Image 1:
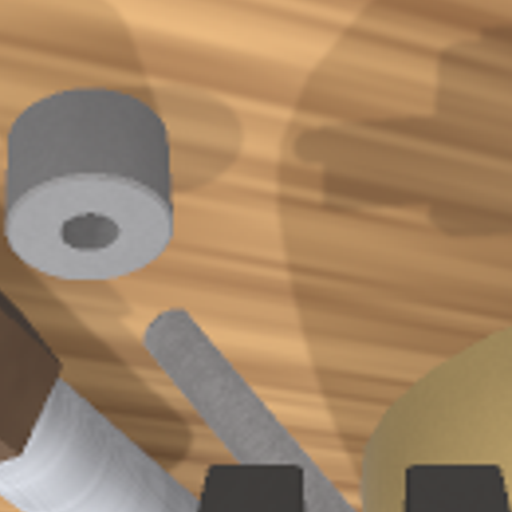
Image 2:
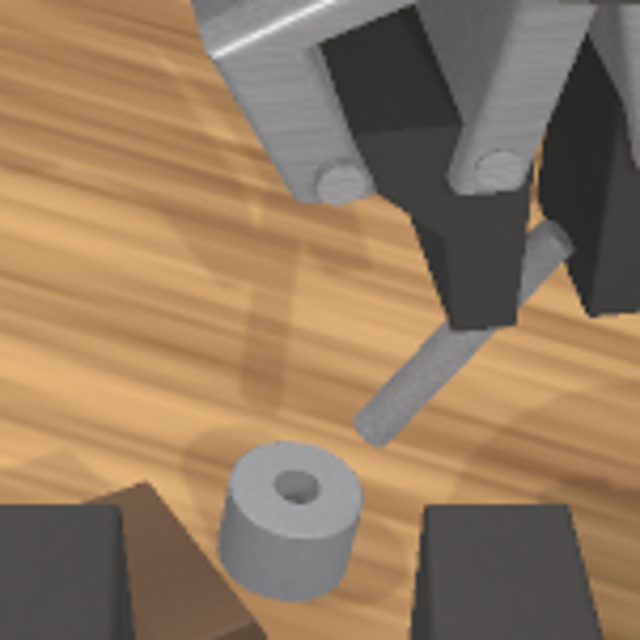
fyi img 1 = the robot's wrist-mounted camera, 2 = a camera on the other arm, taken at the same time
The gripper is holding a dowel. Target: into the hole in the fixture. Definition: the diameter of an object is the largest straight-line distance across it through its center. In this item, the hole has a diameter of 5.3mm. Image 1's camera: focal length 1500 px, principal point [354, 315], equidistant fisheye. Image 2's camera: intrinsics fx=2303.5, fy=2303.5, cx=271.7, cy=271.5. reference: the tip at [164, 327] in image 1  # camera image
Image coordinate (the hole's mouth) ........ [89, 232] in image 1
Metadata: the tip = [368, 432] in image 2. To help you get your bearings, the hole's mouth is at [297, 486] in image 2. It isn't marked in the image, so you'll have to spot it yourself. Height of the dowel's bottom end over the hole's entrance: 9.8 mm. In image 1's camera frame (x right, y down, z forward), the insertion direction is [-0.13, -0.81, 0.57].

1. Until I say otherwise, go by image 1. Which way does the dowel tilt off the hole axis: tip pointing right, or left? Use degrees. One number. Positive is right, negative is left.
-29

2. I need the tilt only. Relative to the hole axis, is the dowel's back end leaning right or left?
right

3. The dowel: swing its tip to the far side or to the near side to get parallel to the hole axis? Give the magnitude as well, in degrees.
near side, 4°

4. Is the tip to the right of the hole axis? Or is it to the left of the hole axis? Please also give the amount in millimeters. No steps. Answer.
right, 6.1 mm

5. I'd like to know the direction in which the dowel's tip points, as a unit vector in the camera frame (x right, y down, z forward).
[-0.60, -0.65, 0.47]

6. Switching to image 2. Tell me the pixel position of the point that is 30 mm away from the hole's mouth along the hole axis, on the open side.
[343, 281]

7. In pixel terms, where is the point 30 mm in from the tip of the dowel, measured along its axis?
[550, 243]

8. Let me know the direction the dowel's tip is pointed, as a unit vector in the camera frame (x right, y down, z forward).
[-0.61, 0.68, 0.42]

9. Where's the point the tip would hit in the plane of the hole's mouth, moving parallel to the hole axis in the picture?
[352, 496]

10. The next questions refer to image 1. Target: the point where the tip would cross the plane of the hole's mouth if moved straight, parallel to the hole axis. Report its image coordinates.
[158, 237]
